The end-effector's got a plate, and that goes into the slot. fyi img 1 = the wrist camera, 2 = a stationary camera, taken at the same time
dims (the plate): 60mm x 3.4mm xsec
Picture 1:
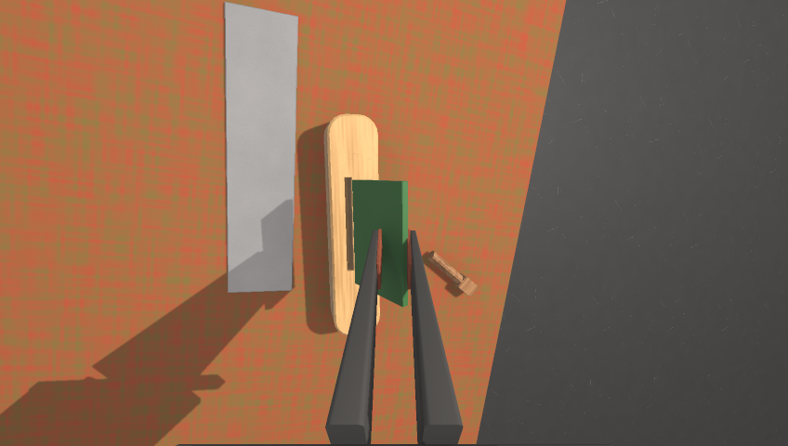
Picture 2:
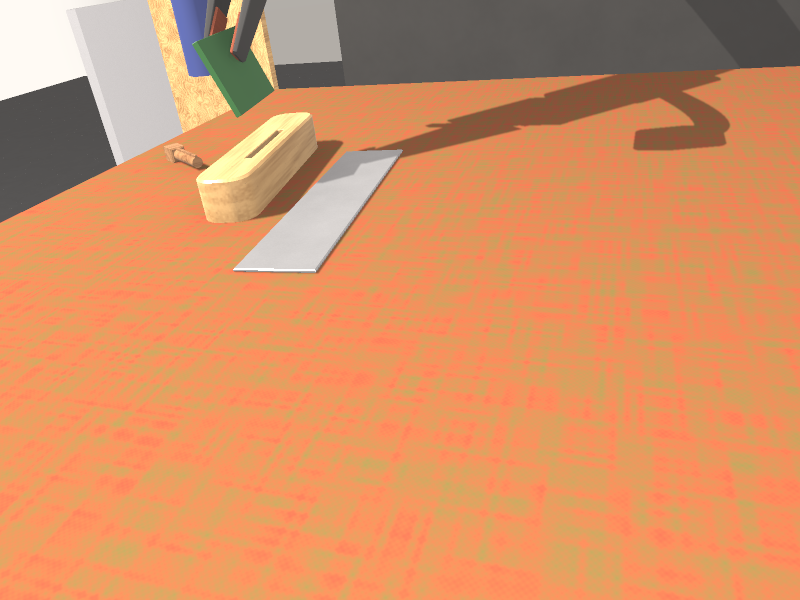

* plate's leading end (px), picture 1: (356, 232)
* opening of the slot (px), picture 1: (349, 225)
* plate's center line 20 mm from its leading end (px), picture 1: (375, 237)
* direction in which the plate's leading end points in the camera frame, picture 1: [-0.61, -0.13, 0.78]
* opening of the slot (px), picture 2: (265, 142)
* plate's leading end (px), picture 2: (257, 103)
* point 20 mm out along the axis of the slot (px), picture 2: (258, 110)
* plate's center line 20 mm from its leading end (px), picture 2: (238, 72)
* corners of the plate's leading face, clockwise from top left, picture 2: (236, 118), (270, 92), (274, 90), (241, 115)
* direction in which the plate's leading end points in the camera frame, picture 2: [0.45, 0.80, 0.40]
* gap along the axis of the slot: 2.44 cm
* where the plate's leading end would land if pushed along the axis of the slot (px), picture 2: (265, 142)
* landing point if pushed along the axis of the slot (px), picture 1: (349, 225)
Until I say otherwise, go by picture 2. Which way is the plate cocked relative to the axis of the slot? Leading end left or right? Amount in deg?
20 deg right
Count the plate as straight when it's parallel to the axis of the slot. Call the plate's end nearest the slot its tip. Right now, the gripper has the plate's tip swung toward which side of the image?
Right
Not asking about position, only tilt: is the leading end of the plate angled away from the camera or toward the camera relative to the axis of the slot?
toward
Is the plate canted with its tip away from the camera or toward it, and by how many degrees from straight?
Tip toward the camera, 8°
